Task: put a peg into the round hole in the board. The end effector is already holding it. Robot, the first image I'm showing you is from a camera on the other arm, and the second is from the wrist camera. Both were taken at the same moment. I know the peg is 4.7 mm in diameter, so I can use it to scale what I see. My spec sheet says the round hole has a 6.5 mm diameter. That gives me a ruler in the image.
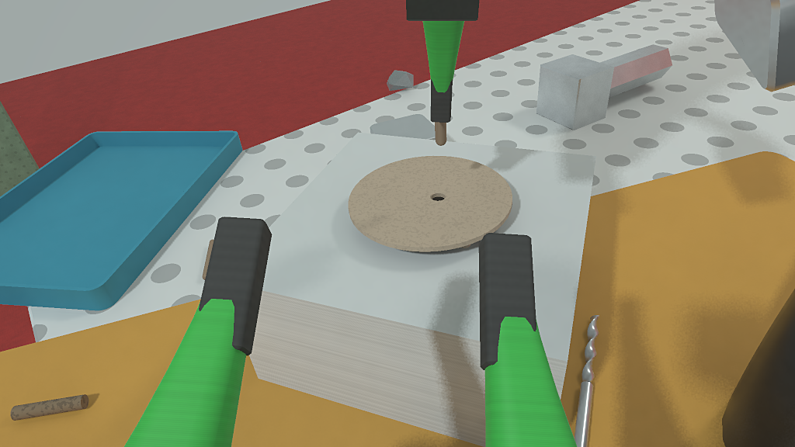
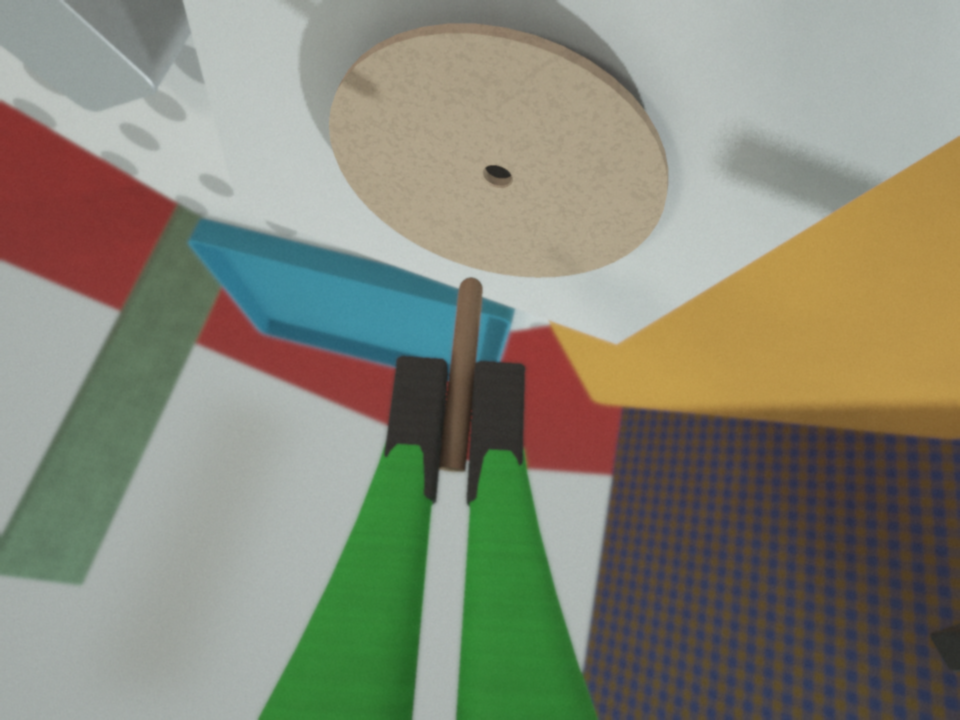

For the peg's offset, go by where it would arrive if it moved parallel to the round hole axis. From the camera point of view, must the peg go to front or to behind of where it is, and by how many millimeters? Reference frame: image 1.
To behind, 1.2 mm
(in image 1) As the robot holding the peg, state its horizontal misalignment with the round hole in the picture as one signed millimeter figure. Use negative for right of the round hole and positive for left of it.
-2.2 mm
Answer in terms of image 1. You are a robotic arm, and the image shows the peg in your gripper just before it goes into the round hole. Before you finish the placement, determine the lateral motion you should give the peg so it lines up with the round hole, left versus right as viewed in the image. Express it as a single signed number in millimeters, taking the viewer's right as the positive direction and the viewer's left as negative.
-2.2 mm
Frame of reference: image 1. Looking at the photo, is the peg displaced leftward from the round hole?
No
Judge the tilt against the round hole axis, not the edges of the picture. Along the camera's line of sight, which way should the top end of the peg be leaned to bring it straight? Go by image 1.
Away from the camera
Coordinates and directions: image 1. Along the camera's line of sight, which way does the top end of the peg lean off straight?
Toward the camera
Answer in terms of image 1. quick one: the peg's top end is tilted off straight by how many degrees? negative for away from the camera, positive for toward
+9°
